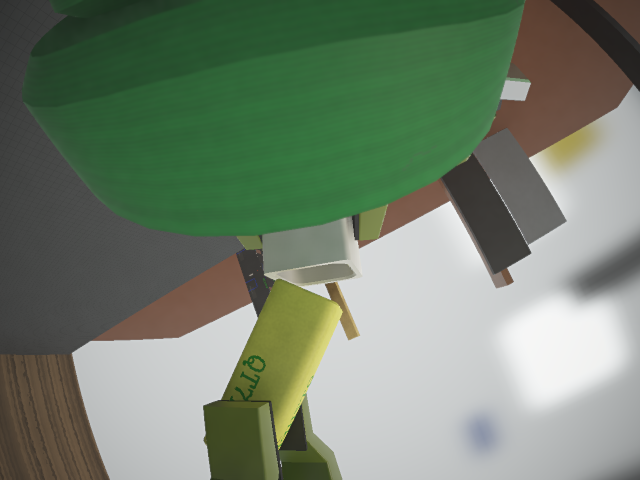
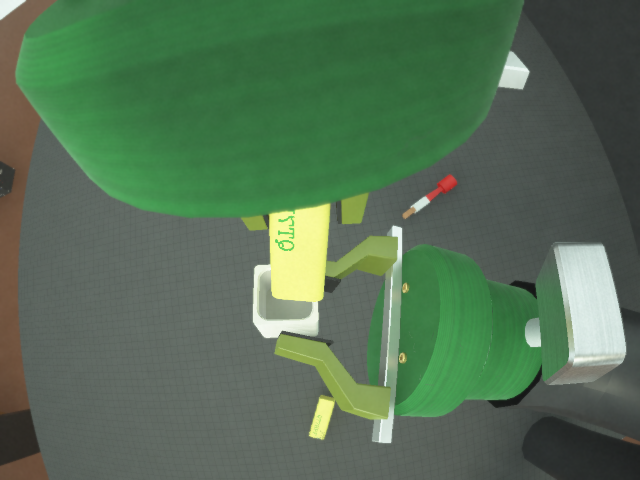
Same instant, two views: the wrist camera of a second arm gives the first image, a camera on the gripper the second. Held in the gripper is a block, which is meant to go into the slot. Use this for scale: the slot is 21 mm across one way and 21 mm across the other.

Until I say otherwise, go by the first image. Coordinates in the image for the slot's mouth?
[317, 276]
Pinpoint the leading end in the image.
[311, 295]
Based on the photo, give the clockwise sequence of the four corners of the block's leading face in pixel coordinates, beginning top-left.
[276, 276], [336, 302], [342, 310], [291, 289]
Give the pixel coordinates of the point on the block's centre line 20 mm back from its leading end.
[282, 358]
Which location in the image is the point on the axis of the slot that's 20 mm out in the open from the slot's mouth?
[323, 341]
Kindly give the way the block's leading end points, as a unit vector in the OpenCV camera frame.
[0.40, -0.88, 0.25]
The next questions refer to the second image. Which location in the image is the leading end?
[299, 285]
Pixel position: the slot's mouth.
[285, 293]
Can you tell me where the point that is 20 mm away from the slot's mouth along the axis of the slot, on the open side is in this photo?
[279, 273]
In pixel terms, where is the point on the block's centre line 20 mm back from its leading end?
[300, 239]
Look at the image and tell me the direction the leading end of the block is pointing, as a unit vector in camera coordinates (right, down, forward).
[-0.05, 0.86, 0.51]
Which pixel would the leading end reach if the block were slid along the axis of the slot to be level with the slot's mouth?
[299, 291]
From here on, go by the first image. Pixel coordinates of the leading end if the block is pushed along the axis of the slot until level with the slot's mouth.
[309, 272]
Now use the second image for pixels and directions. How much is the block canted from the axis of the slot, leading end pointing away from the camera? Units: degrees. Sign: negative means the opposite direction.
-29
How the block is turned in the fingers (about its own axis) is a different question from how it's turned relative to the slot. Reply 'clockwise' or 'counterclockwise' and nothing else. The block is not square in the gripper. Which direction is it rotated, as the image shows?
clockwise
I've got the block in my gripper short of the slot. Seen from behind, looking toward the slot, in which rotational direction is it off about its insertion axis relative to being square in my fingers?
Clockwise
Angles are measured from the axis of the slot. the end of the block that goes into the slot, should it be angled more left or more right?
right
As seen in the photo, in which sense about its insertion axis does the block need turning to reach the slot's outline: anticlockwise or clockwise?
anticlockwise
